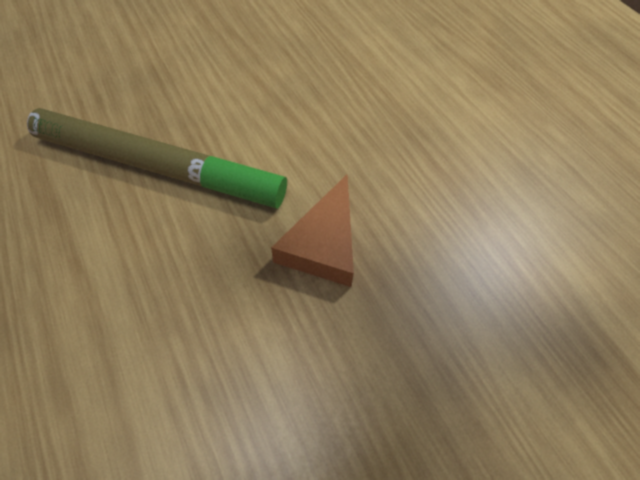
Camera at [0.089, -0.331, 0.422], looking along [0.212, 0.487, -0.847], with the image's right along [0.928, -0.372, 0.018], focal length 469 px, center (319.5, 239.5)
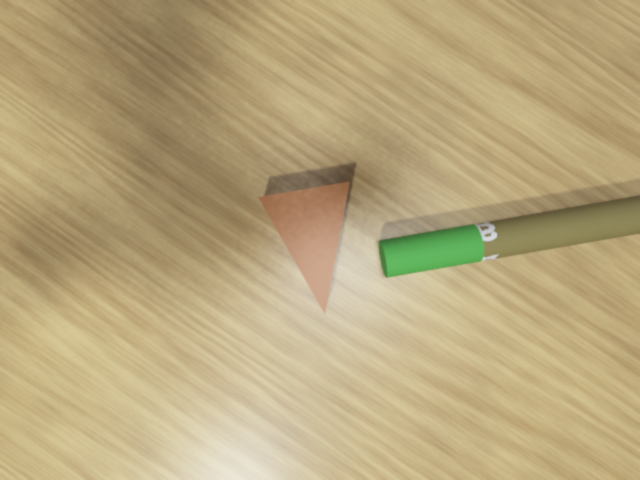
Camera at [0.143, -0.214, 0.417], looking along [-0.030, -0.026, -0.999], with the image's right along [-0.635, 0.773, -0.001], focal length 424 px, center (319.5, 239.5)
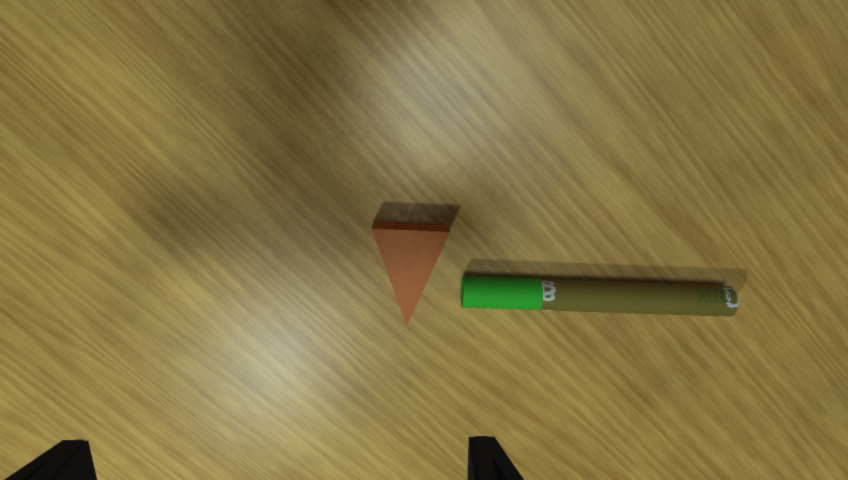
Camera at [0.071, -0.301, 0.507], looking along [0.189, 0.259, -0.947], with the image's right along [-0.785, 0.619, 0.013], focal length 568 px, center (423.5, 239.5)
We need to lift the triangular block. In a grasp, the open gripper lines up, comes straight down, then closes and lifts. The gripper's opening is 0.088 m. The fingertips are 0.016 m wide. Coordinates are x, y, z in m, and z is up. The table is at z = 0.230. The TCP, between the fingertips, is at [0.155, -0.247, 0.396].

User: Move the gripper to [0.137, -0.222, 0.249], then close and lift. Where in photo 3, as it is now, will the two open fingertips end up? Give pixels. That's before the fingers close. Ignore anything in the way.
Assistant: [320, 270] and [501, 269]

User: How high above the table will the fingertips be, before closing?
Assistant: 0.019 m

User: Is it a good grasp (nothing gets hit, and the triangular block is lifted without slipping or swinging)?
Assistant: No.

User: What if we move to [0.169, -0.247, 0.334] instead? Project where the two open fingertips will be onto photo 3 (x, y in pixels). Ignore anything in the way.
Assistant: [164, 363] and [421, 361]

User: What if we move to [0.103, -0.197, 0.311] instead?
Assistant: [406, 326] and [634, 324]

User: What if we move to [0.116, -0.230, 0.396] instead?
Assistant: [263, 428] and [642, 425]

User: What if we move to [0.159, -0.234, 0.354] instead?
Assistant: [190, 407] and [470, 404]
